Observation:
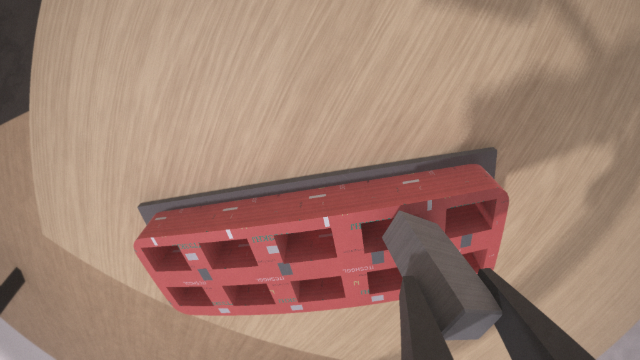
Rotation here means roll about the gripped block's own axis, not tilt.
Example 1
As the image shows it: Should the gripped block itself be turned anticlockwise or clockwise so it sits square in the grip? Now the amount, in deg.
25 degrees anticlockwise
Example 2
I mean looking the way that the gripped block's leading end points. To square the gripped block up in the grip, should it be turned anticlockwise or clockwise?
anticlockwise
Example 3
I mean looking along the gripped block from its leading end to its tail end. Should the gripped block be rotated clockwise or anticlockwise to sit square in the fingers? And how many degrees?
25 degrees clockwise
